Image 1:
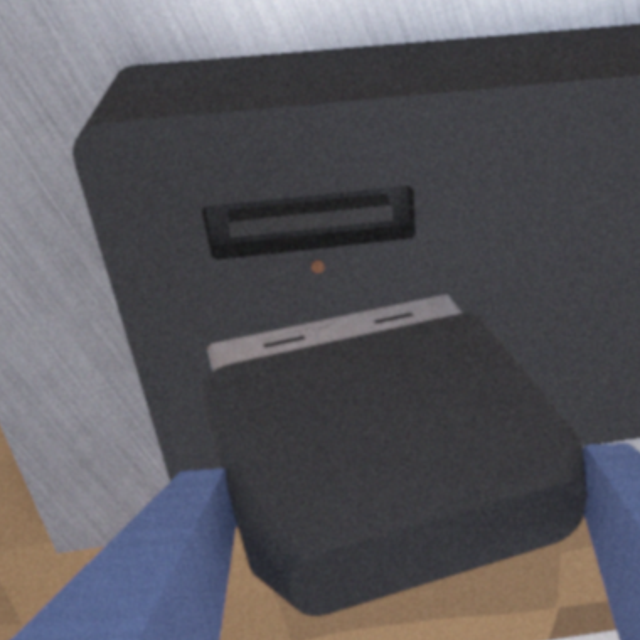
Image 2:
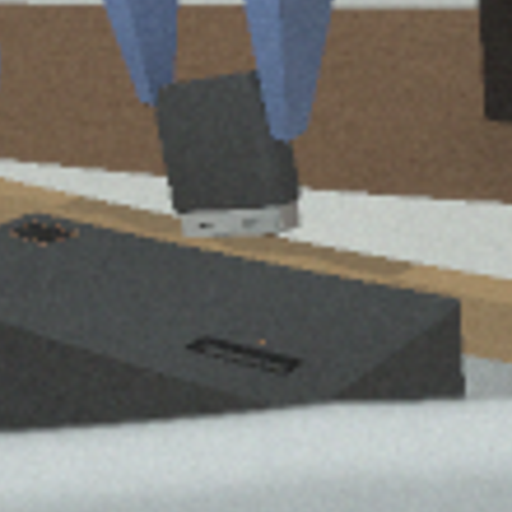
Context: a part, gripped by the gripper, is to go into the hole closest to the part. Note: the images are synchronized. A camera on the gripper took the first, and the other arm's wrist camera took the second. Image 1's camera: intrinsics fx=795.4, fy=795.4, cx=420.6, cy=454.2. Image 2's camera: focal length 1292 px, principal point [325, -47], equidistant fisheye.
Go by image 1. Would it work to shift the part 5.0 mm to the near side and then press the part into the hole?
Not yet. Tilt the part's tail end 11° left and 6° to the near side, pivoting on its leading end. Then make that move, and push it straight in.
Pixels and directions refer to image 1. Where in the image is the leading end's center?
[335, 343]
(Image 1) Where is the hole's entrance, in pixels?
[312, 223]
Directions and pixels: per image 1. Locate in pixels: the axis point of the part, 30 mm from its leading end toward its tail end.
[420, 499]
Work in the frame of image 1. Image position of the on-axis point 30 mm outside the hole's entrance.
[327, 309]
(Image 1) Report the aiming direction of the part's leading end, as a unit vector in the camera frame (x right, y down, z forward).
[-0.36, -0.62, 0.70]
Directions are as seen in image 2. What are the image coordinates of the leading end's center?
[241, 232]
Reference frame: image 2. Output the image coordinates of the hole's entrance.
[243, 355]
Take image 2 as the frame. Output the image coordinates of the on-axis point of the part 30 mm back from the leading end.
[217, 107]
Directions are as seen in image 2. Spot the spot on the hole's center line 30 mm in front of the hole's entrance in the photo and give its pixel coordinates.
[229, 238]
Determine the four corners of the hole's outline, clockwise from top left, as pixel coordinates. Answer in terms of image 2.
[181, 348], [204, 335], [307, 361], [285, 376]
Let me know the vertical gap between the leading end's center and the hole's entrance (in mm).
29.8 mm
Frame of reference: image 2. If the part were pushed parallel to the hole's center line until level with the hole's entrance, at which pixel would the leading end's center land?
[254, 346]
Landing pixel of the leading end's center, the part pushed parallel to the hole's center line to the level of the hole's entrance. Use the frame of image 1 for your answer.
[319, 253]
